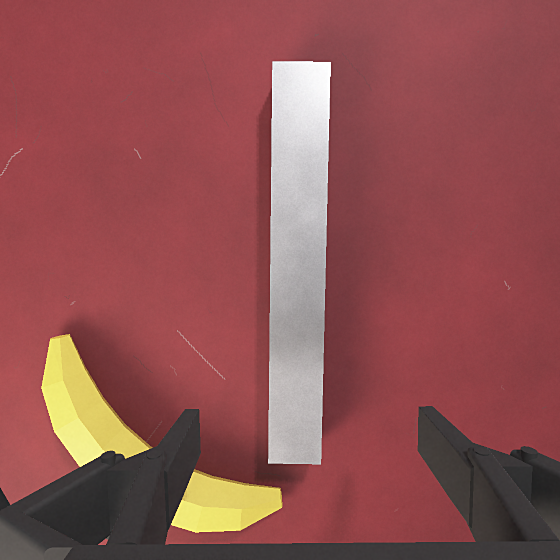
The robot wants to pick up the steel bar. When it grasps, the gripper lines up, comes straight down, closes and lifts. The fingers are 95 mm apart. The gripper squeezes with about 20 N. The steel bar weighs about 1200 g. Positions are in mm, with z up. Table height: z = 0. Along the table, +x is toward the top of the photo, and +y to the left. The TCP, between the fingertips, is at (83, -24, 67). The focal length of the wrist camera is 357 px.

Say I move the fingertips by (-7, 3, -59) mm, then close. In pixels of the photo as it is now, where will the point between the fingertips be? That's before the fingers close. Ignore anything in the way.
(296, 392)

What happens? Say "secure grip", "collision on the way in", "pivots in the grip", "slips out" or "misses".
pivots in the grip
